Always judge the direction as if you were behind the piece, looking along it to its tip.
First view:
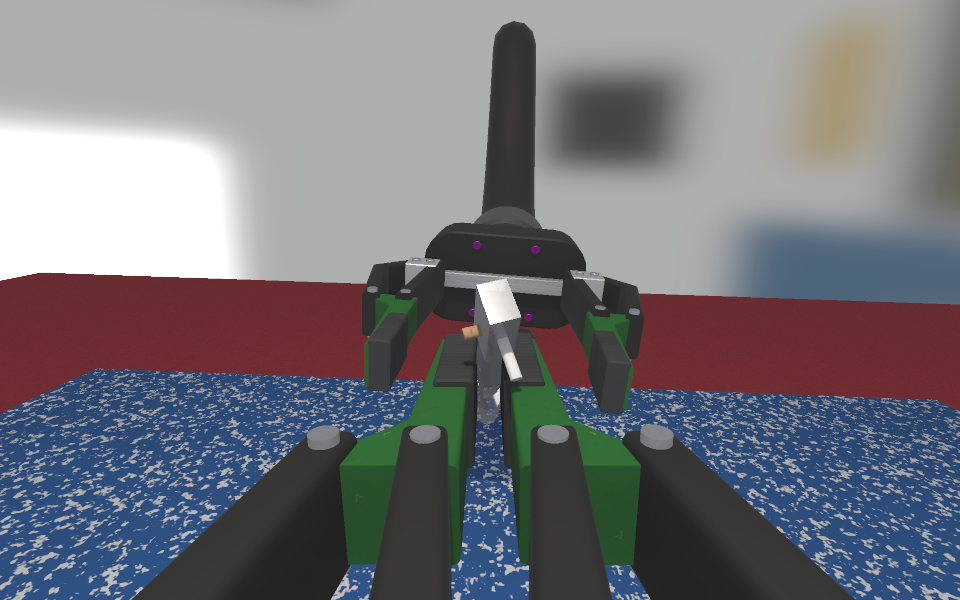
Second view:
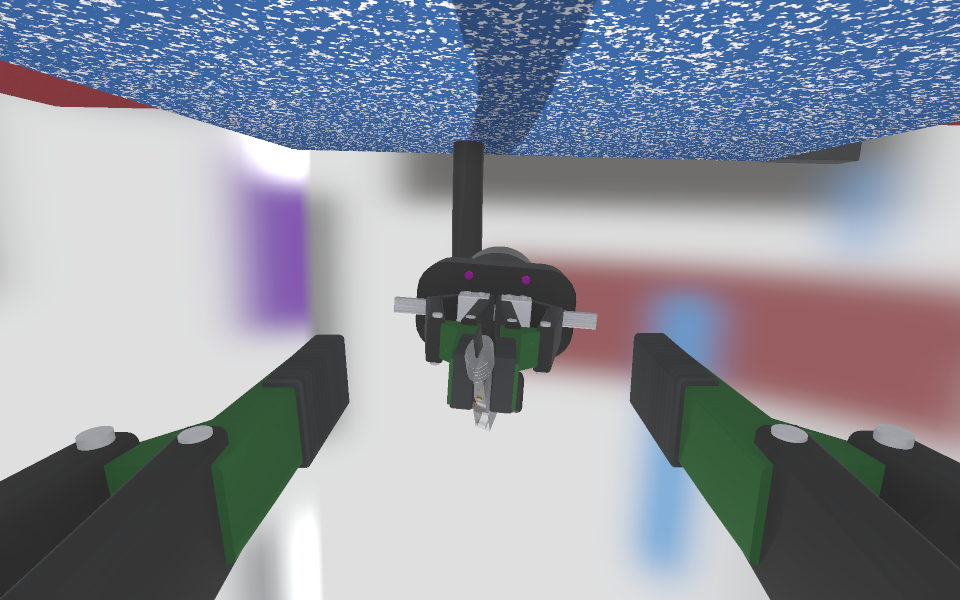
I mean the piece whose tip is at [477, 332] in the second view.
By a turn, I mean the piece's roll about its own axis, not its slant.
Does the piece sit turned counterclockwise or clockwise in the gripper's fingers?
counterclockwise
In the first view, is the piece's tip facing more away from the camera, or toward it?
away
